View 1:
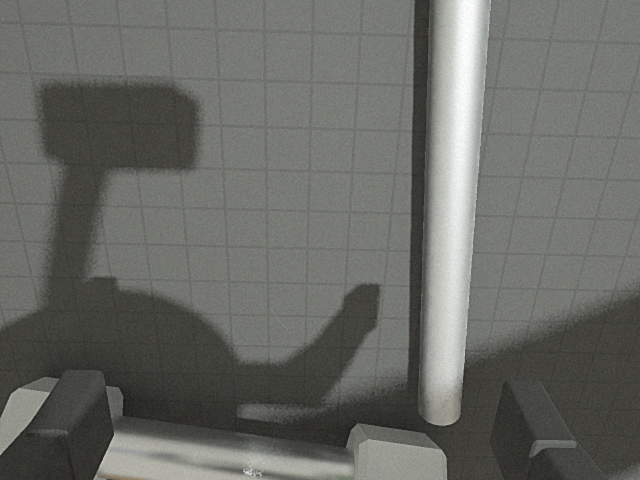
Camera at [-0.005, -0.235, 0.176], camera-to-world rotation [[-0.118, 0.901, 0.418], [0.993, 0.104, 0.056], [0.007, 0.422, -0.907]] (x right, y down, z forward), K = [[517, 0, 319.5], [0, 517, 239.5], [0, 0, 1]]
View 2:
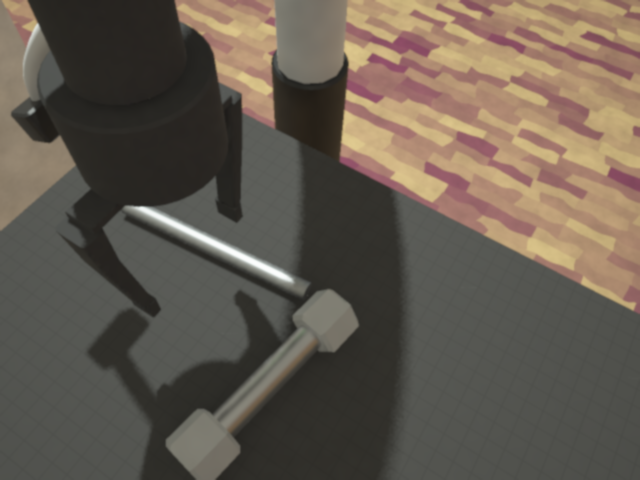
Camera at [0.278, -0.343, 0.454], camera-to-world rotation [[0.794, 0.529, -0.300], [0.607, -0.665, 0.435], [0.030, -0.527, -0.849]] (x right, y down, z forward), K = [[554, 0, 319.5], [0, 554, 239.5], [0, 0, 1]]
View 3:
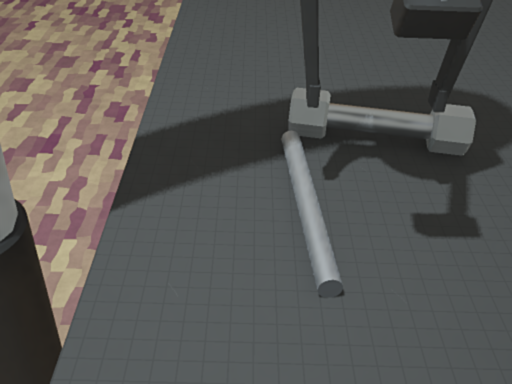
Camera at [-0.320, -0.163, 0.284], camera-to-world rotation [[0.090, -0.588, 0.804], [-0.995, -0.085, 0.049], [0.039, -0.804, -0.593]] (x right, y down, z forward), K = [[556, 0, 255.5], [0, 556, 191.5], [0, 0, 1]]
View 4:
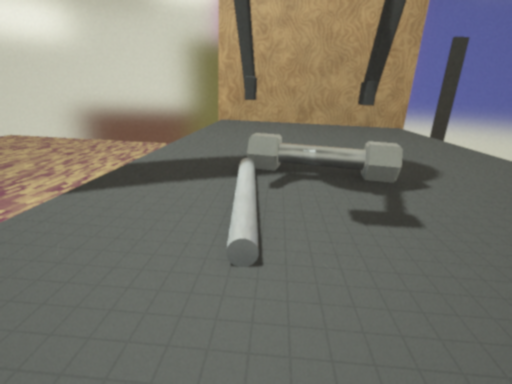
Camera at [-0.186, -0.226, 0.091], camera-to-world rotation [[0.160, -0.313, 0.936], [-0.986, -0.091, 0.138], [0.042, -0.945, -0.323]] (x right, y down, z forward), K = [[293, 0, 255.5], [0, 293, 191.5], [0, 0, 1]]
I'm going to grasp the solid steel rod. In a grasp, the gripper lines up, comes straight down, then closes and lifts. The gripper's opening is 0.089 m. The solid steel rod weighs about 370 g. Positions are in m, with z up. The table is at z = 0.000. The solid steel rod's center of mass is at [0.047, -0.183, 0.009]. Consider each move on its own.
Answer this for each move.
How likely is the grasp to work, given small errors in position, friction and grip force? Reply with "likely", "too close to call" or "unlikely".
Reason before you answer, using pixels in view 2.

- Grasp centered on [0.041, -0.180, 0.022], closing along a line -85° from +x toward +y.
Open fingertips: [176, 269] and [237, 201]
Their height above the table: 0.022 m
Way in: clear.
Between the pads: nothing. They close 0.005 m short of it.
Answer: unlikely

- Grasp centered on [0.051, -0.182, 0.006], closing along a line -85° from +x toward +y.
Open fingertips: [186, 285] and [246, 217]
Their height above the table: 0.006 m
Way in: clear.
The fingers overlap it by 0.012 m from their tips.
Width at the pads: 0.018 m
Once gripped, the pads press on it head-on.
Weight: about 370 g
Center of mass: [213, 246], 0.004 m horizontally from the middle of where it's gripped
The pads can hold that.
Answer: likely
